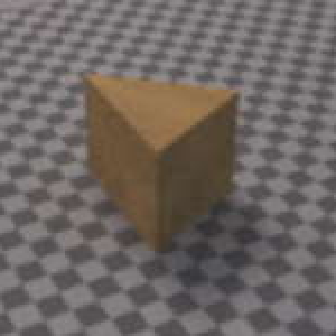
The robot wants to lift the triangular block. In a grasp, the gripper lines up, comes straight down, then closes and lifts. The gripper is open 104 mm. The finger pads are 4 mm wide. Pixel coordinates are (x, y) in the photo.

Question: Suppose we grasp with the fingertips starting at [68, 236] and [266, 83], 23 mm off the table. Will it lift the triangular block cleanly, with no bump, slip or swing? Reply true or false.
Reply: true
